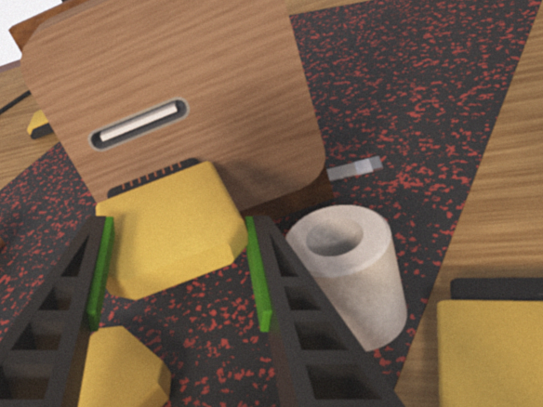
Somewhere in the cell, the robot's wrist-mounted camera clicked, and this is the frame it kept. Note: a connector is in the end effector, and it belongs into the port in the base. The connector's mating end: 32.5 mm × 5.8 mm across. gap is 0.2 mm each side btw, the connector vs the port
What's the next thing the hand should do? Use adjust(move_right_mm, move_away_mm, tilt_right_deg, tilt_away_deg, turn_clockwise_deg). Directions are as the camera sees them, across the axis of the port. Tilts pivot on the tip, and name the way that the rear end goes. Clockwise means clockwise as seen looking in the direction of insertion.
adjust(-4.4, -17.8, -6, 3, -3)
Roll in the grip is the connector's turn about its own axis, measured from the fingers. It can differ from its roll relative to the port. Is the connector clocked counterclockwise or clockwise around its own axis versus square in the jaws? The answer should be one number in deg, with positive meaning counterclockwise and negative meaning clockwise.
19
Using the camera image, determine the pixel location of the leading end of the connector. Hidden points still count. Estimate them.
[153, 179]
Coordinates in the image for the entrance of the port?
[138, 124]
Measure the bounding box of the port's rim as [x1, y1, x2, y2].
[88, 96, 189, 151]
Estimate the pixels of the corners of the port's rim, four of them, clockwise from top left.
[88, 135], [182, 96], [189, 114], [96, 151]
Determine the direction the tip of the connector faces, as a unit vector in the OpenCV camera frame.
[-0.17, -0.49, 0.86]
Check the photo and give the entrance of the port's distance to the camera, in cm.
16.1 cm
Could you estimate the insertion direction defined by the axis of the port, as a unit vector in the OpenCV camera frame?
[-0.07, -0.53, 0.85]
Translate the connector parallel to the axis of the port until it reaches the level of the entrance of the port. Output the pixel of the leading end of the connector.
[153, 173]
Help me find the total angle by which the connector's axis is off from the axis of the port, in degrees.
6 deg
